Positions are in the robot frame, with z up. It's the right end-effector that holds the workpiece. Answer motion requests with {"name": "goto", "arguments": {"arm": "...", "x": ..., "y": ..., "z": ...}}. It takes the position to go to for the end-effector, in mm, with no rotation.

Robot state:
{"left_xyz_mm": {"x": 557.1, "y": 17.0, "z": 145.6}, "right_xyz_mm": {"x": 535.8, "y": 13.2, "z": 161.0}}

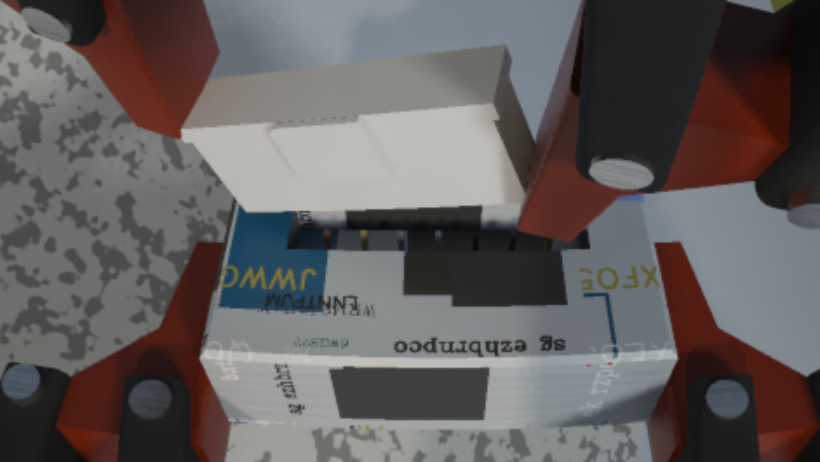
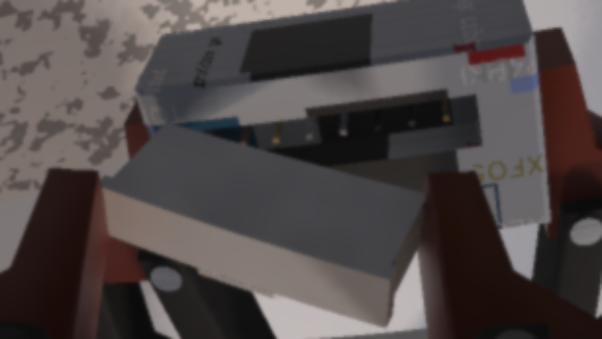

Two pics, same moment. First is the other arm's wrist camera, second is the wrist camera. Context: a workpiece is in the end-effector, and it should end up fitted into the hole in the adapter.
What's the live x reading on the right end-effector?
535.8 mm
